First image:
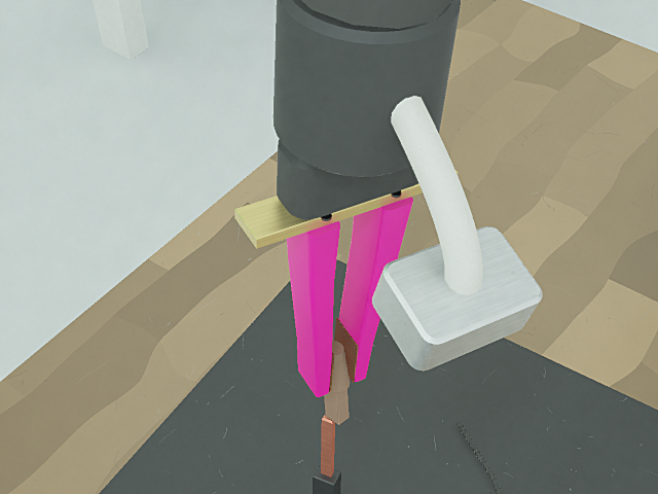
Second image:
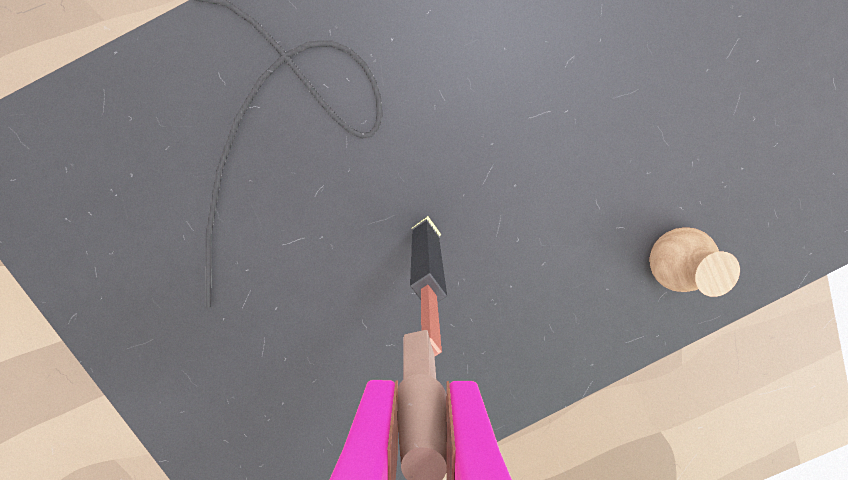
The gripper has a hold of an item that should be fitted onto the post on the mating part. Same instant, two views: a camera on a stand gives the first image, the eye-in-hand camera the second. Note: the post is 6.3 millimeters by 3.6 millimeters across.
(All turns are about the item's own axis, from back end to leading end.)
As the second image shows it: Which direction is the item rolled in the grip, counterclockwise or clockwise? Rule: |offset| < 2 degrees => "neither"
Counterclockwise
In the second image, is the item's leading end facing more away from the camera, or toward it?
Away
